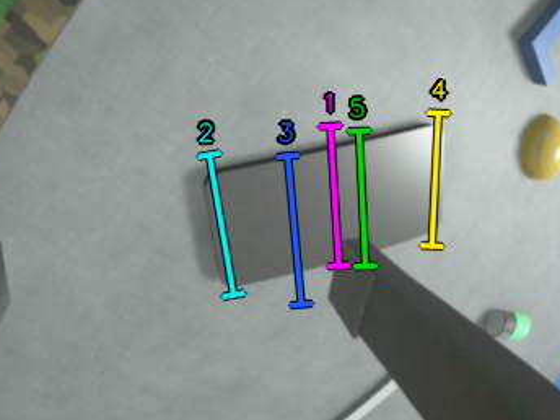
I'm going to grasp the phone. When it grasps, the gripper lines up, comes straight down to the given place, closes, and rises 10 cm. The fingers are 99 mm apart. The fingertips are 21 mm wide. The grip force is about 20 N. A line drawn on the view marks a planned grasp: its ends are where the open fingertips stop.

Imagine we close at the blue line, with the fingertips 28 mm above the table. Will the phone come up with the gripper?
No
